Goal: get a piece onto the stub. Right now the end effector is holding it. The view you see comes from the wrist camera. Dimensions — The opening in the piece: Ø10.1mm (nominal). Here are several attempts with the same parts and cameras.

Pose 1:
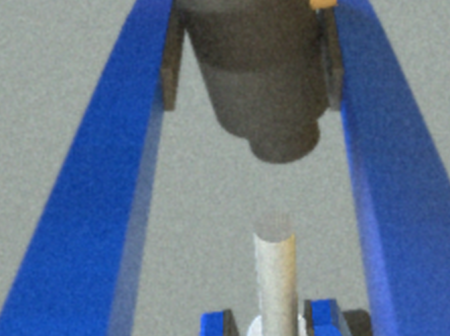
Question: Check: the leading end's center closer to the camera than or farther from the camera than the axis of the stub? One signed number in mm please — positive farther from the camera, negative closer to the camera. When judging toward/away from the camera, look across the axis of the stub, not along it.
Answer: 1

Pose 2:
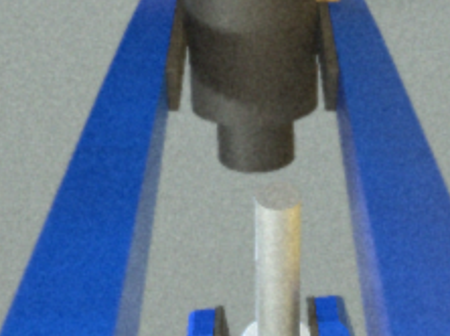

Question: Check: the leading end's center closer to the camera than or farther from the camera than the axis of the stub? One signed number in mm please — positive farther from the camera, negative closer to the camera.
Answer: 0

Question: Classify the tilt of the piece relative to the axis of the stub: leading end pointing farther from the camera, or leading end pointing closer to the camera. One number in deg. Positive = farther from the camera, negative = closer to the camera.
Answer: -11

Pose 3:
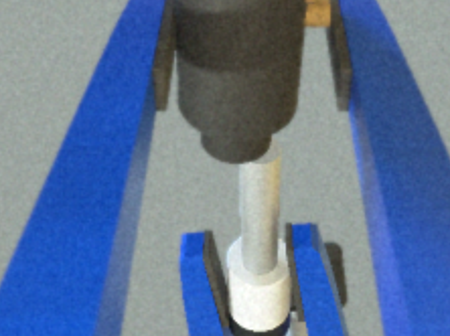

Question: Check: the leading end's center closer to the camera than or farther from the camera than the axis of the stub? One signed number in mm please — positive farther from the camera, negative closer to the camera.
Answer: -5

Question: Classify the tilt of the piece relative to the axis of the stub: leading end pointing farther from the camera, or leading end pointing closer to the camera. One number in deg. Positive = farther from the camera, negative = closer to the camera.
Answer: -1

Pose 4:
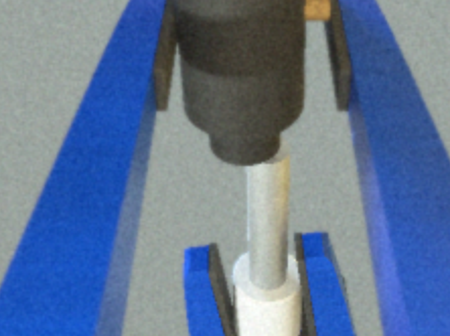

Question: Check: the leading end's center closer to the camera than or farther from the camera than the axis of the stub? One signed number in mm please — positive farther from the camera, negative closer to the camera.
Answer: 0

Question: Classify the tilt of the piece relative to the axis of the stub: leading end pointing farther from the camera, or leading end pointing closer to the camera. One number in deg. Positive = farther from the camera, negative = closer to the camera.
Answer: 0

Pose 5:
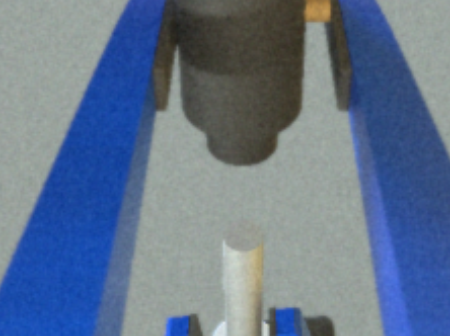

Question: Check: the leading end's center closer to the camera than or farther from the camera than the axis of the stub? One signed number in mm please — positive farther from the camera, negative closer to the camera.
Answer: 0

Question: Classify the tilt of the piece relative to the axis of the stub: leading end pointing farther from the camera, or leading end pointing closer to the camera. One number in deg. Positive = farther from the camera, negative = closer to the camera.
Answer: 0

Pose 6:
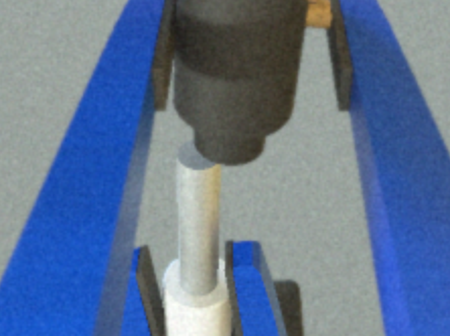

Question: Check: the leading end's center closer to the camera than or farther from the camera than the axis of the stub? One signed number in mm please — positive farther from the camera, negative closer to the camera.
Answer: 1

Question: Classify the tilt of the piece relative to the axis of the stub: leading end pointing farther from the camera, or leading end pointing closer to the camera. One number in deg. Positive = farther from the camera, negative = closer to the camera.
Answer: 0

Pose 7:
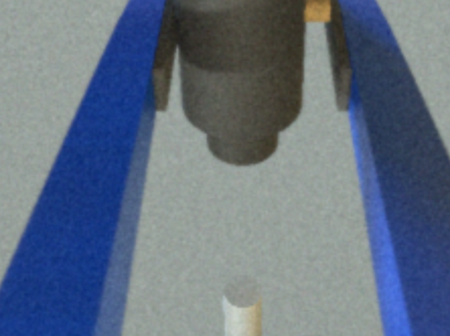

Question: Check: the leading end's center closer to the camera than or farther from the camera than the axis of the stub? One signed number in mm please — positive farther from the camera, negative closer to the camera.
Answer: 0

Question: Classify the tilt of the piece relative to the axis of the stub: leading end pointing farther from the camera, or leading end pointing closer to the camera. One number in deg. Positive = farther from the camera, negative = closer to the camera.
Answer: 0

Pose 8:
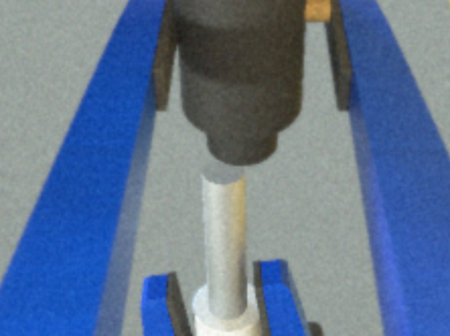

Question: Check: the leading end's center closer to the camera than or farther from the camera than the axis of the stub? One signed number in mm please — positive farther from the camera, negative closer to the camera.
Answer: 0

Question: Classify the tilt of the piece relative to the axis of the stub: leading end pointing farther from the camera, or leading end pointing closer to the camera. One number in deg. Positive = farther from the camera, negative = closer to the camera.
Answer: 5
